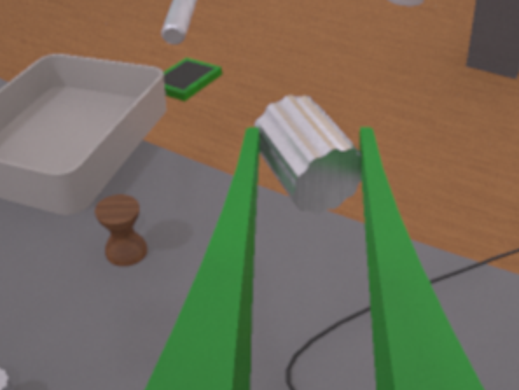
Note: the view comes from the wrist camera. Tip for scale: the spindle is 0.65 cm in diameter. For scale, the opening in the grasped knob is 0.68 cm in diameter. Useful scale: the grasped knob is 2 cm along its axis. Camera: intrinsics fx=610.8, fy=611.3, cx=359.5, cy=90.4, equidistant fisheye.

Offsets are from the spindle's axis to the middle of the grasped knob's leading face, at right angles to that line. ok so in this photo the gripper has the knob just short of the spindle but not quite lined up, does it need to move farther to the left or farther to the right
farther to the left
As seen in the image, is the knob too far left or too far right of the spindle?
Too far right
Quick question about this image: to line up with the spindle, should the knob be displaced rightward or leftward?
It should be displaced leftward.
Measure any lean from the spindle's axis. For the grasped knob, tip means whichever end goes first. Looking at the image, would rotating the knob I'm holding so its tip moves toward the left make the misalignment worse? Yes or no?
Yes
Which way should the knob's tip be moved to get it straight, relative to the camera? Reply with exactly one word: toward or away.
toward
